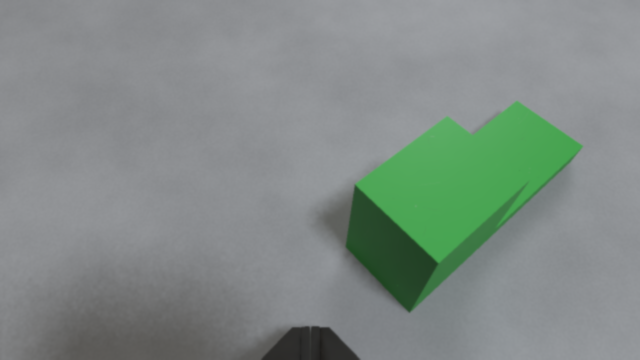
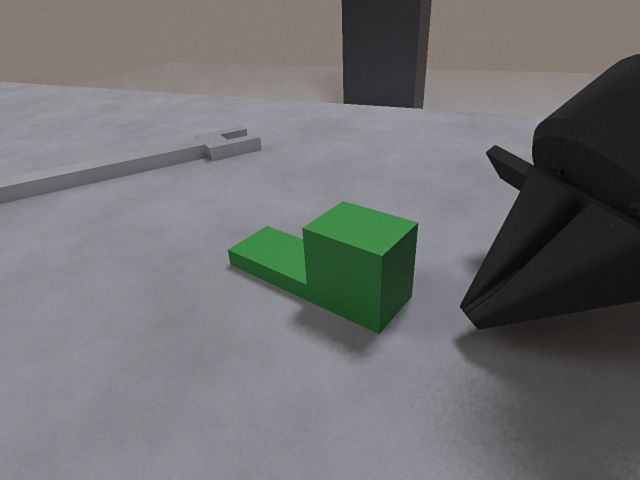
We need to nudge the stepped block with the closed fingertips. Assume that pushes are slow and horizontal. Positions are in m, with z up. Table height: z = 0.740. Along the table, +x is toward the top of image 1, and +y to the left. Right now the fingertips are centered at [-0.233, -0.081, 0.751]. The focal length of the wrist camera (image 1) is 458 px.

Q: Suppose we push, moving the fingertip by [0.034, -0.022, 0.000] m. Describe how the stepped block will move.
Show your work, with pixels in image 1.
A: The push goes from [310, 333] to [382, 222].
In image 1, it goes mostly up.
The center of mass is at [449, 201]. Projected to the push's height, it's at [446, 208].
The push's line passes left of the center of mass.
Pushing up, left of the center of mass, turns it clockwise.
Answer: It slides, and turns clockwise by about 10° (seen from above).
